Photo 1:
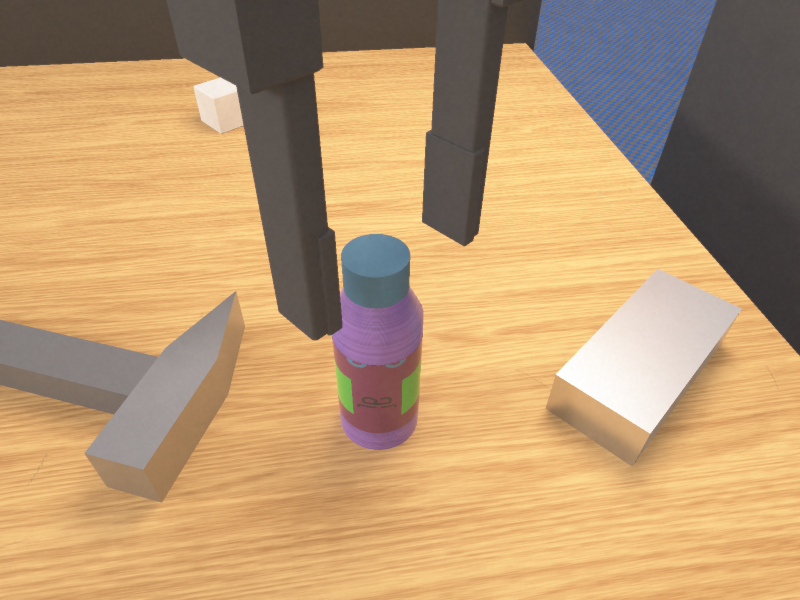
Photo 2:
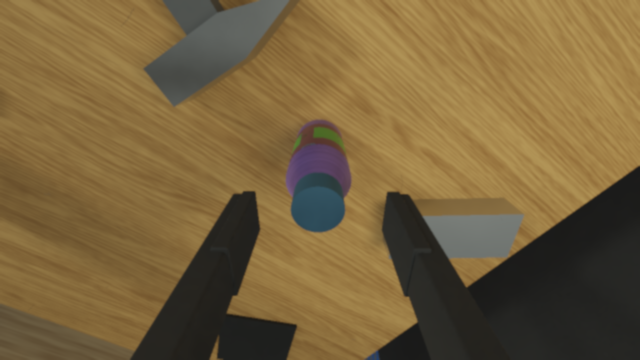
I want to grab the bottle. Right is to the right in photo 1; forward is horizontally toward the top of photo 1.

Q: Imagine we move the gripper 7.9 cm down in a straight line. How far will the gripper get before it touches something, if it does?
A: All the way
